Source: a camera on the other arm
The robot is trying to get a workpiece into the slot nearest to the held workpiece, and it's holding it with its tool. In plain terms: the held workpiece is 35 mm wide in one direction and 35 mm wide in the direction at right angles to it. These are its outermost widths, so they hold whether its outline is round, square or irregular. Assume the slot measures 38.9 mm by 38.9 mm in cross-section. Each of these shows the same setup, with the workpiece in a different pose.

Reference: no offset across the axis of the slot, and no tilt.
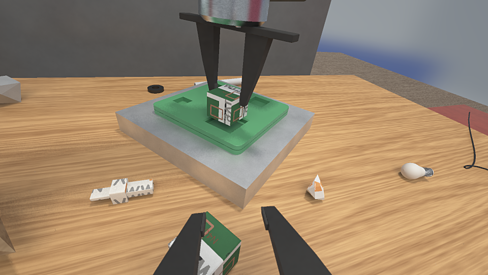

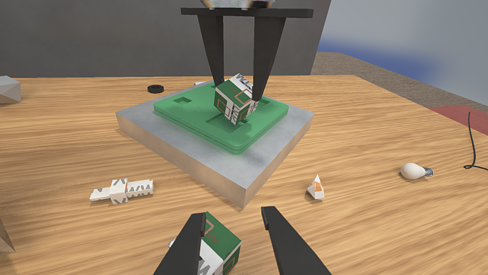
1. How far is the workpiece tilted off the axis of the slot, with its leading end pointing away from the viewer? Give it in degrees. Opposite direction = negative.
24

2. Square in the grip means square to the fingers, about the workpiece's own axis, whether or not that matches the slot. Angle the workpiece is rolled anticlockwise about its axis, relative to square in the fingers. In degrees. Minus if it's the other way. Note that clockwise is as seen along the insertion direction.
-10

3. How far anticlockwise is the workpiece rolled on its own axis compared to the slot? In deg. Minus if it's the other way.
-6

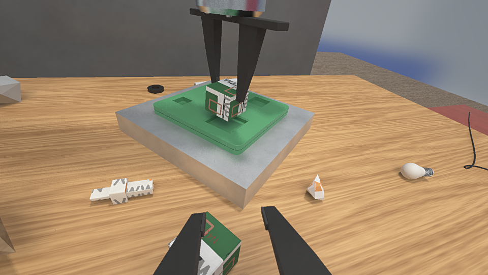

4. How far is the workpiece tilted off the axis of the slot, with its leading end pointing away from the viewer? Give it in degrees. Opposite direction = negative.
3

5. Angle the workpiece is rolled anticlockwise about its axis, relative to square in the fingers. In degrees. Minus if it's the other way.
14

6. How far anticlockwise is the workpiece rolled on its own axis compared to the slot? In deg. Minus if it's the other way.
-1

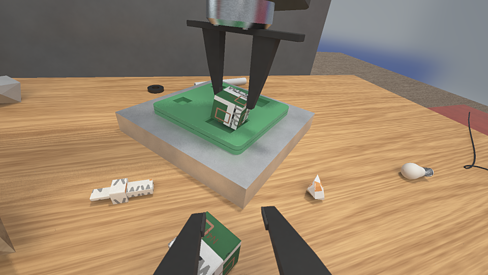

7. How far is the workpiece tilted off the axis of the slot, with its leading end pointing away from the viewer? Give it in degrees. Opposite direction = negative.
3

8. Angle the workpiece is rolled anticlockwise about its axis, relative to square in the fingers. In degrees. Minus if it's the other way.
10

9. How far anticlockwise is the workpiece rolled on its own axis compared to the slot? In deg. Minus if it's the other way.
10

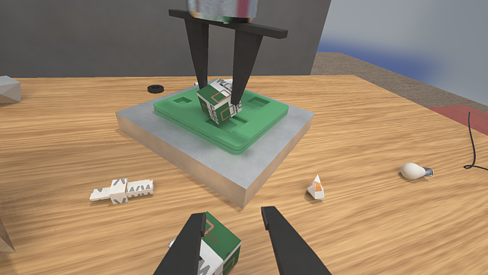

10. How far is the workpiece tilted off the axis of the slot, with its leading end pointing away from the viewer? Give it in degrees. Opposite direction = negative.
16

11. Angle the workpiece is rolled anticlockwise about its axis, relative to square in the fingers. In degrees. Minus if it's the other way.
-15

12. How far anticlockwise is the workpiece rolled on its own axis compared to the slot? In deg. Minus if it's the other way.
-15
